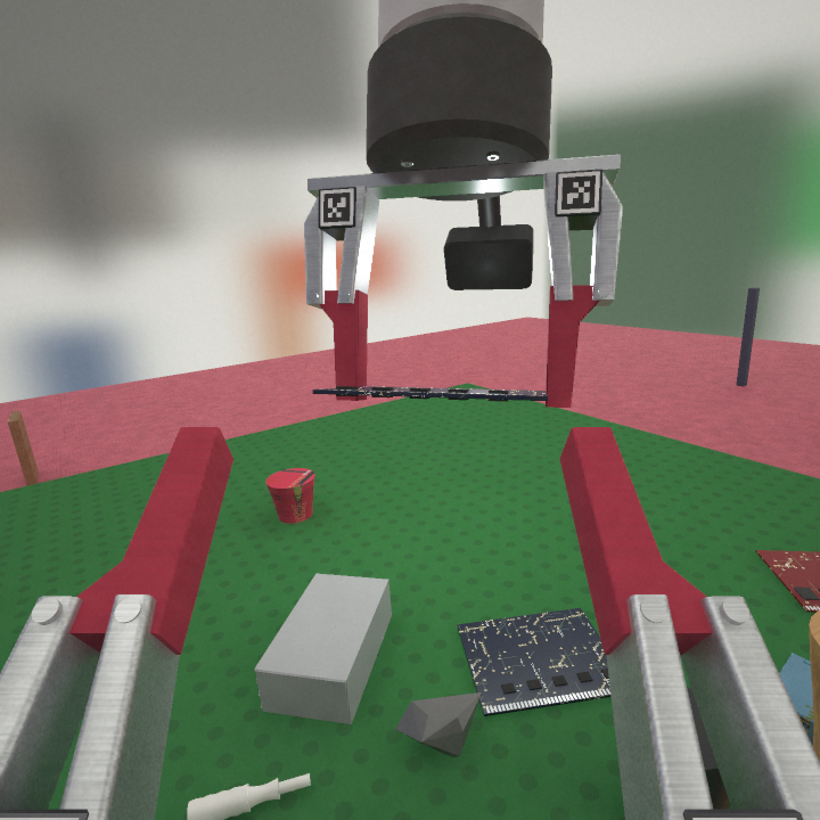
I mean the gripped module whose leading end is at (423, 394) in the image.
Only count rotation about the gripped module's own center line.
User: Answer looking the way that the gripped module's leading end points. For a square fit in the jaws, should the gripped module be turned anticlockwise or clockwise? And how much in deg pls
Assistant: 0.0°

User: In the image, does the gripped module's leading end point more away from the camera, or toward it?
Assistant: toward
